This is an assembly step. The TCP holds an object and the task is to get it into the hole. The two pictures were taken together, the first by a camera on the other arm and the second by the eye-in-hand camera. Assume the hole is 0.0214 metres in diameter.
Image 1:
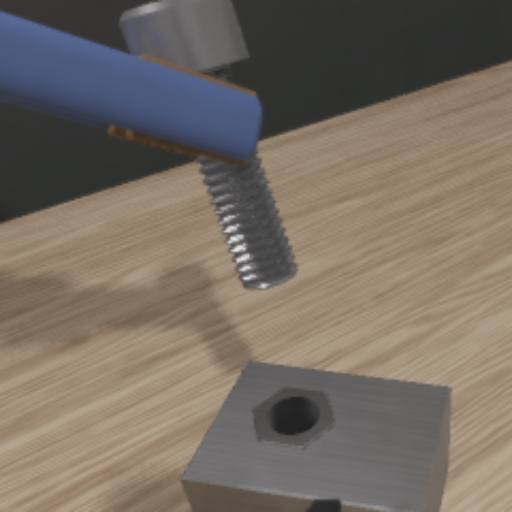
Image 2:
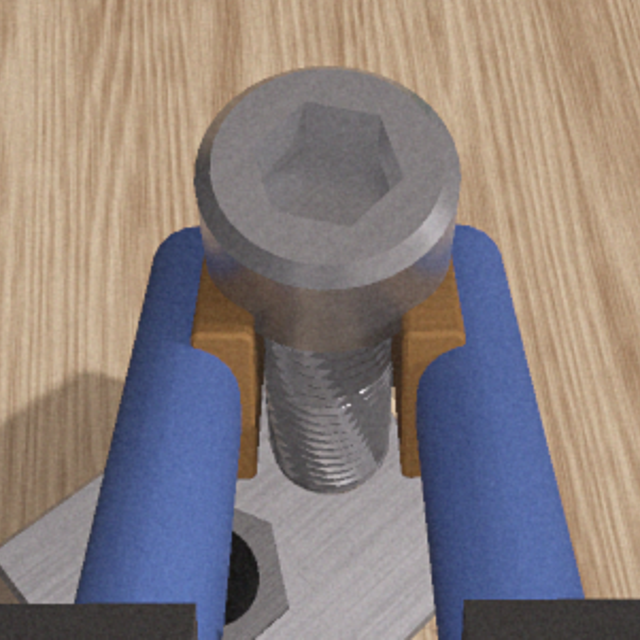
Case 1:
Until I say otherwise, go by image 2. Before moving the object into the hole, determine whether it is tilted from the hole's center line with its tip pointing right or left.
right
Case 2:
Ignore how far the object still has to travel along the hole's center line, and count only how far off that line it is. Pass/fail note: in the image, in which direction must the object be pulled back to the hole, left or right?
Left
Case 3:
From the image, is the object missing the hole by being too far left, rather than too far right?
No
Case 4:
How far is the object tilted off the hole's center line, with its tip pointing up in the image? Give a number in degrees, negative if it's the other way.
3
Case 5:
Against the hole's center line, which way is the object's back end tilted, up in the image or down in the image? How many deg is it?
down, 3°
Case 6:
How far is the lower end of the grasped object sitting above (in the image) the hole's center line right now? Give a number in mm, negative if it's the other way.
0
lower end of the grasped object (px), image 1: [271, 278]
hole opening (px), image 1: [293, 415]
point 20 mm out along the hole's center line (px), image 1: [286, 379]
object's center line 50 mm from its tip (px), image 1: [216, 125]
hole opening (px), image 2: [208, 574]
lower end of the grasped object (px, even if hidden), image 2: [329, 439]
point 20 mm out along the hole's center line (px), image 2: [234, 539]
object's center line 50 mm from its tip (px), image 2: [328, 297]
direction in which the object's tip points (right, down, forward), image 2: [0.00, 0.56, 0.83]
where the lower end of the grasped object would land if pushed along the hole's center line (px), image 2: [224, 577]
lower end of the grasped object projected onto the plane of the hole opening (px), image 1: [296, 420]
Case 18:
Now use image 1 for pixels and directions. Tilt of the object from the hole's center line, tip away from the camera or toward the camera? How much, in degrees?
toward, 16°
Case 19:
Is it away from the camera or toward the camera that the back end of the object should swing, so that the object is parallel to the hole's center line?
toward
